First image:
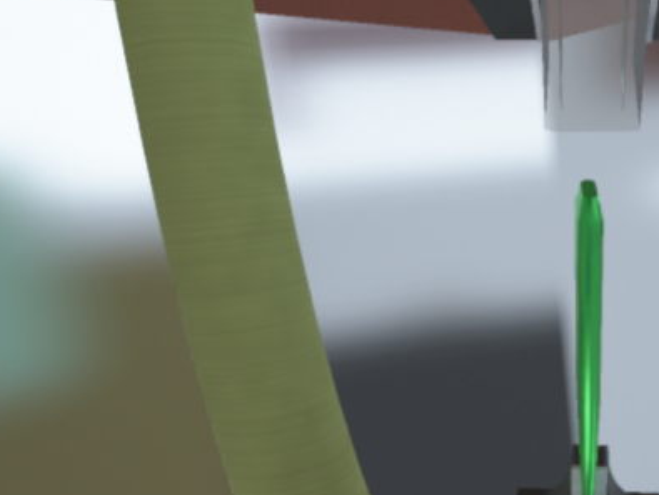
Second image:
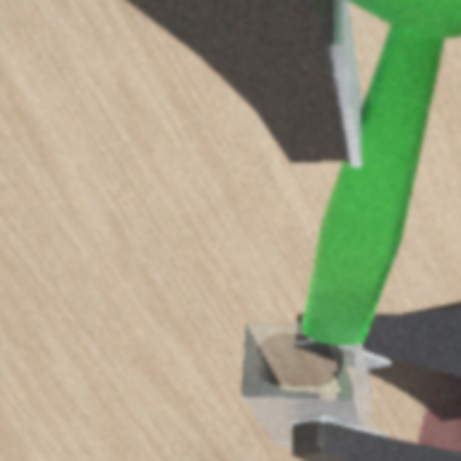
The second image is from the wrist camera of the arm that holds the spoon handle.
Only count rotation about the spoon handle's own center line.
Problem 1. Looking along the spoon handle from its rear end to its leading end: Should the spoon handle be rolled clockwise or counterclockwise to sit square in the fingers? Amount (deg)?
8 degrees counterclockwise
